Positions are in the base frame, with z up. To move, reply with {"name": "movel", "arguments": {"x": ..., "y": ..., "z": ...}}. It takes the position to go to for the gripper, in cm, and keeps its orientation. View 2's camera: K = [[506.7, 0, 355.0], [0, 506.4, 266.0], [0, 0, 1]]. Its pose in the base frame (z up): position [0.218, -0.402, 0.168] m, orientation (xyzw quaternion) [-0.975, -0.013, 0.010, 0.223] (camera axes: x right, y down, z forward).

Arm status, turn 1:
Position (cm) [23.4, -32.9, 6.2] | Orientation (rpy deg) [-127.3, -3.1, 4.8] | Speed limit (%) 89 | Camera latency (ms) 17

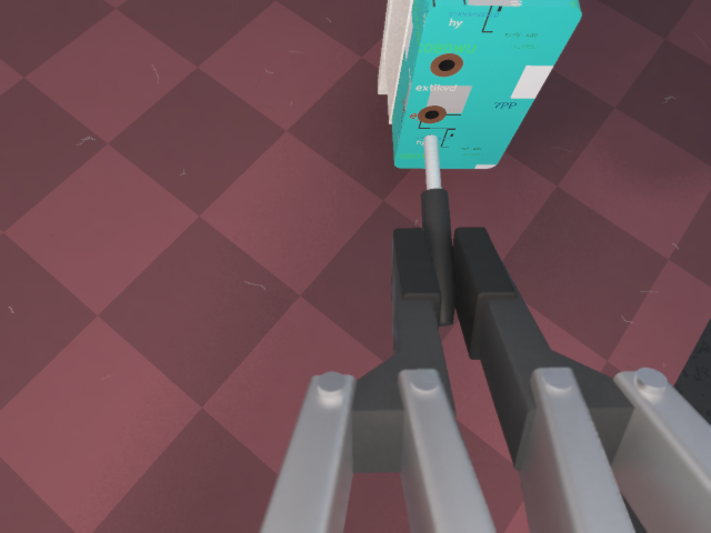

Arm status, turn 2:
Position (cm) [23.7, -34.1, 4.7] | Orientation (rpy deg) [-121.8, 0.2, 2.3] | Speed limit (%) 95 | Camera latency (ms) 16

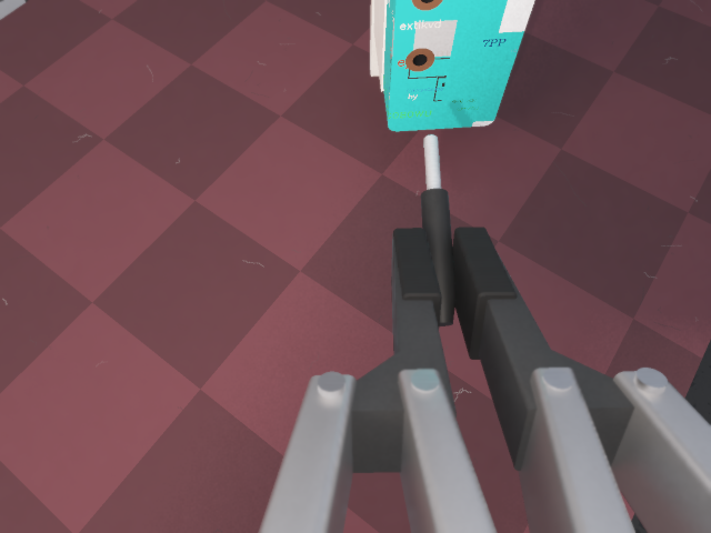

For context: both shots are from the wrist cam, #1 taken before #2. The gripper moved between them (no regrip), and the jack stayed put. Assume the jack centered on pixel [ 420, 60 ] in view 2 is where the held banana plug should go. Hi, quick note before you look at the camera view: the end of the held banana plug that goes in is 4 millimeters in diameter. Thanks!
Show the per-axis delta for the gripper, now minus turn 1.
[0.3, -1.2, -1.5]
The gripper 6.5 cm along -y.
{"name": "movel", "arguments": {"x": 23.7, "y": -40.6, "z": 4.7}}
